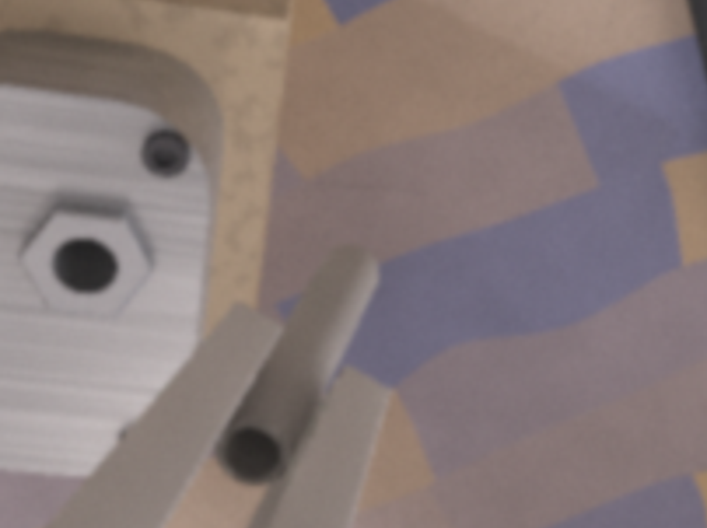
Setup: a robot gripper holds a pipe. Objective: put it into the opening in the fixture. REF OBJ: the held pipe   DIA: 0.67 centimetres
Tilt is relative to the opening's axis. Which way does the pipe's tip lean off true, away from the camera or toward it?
Away

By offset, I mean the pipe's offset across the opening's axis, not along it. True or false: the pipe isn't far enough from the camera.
True

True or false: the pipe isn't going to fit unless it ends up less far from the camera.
False

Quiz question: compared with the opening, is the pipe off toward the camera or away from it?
Toward it

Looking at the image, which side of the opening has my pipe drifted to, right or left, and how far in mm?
Right, 29.5 mm

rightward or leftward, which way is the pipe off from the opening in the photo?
rightward

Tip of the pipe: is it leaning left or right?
Right.

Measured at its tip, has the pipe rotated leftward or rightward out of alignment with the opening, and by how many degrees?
Rightward, 10°

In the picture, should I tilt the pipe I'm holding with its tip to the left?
Yes
